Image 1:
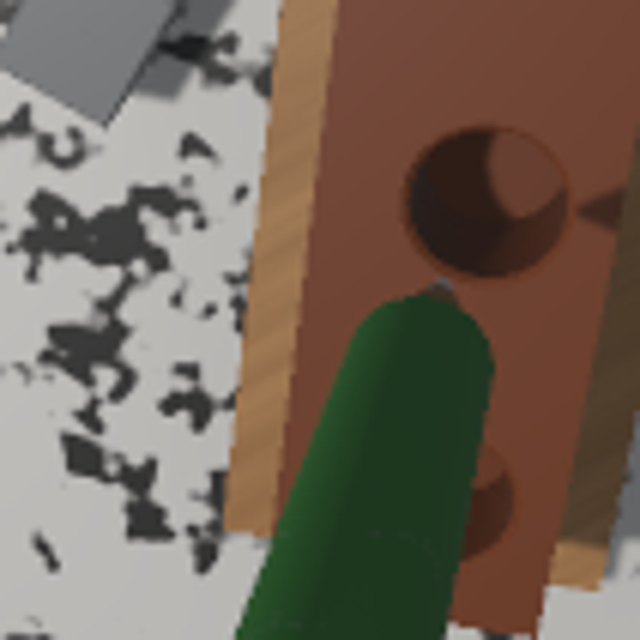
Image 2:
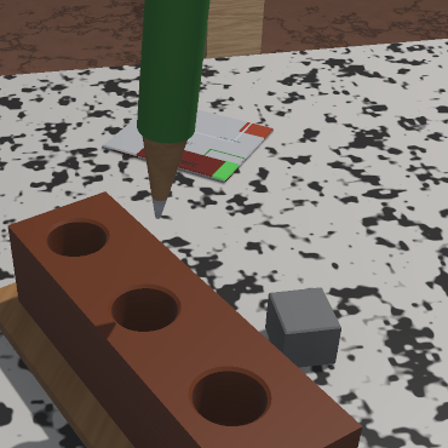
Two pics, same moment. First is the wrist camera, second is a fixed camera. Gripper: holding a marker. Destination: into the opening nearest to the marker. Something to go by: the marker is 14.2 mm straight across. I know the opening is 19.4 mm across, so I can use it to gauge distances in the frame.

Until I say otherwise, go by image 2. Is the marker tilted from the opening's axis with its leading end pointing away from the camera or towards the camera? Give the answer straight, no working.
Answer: away

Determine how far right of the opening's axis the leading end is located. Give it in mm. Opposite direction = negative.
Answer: 4.1

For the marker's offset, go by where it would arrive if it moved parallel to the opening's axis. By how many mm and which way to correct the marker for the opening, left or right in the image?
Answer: 4.1 mm left

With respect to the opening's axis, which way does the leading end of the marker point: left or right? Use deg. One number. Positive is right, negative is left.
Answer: -4

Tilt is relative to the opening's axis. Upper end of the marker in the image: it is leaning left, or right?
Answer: right
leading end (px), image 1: [443, 284]
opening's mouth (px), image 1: [487, 207]
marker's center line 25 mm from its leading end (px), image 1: [422, 357]
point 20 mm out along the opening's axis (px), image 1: [479, 267]
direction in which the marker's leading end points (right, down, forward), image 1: [0.14, -0.45, 0.88]
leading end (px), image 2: [157, 217]
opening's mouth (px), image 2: [144, 307]
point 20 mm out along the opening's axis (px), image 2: [143, 251]
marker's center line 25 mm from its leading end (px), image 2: [164, 137]
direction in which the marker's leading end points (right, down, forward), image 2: [-0.04, 0.72, 0.69]
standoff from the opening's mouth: 31.2 mm
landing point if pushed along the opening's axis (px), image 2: [158, 306]
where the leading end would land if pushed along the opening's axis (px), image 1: [461, 187]

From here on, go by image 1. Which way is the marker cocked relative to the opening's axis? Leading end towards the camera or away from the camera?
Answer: away

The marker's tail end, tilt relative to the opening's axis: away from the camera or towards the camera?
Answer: towards
